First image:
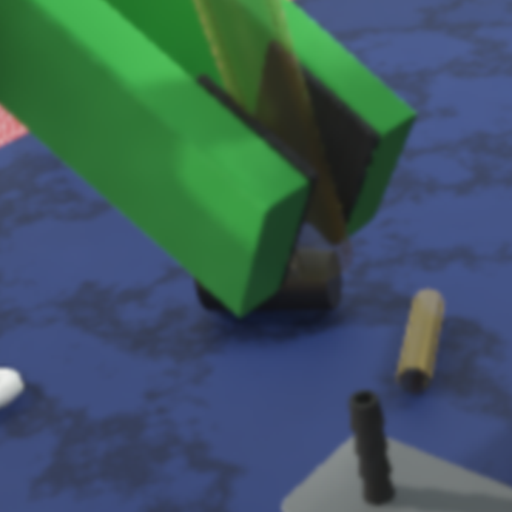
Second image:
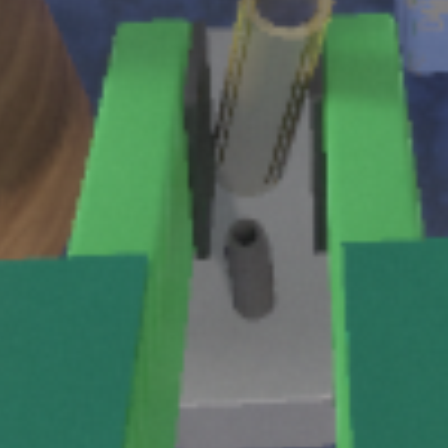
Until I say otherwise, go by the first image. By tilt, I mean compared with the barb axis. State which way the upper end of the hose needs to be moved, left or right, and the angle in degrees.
Right, 7.2 degrees
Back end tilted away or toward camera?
toward
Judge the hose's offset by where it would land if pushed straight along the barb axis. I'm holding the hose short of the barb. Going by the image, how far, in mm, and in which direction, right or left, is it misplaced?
2.6 mm, left
